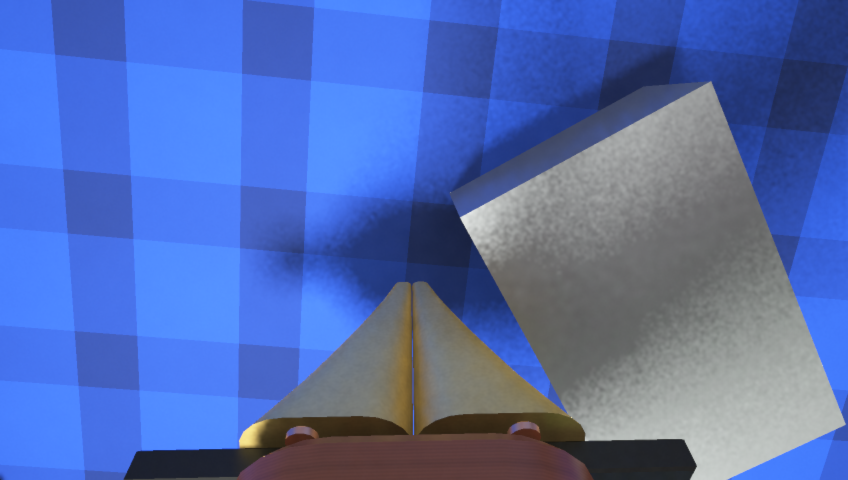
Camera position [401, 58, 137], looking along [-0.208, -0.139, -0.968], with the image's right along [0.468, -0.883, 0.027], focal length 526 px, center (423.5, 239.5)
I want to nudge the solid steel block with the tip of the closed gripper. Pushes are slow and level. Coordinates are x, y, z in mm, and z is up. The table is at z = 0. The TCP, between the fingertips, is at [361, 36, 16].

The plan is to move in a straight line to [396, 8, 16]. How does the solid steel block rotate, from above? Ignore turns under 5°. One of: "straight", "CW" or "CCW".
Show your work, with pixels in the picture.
The push goes from [411, 297] to [585, 225].
In the picture, it goes mostly right.
The center of mass is at [636, 302].
The push's line passes above the center of mass.
Pushing right, above the center of mass, turns it clockwise.
Answer: CW
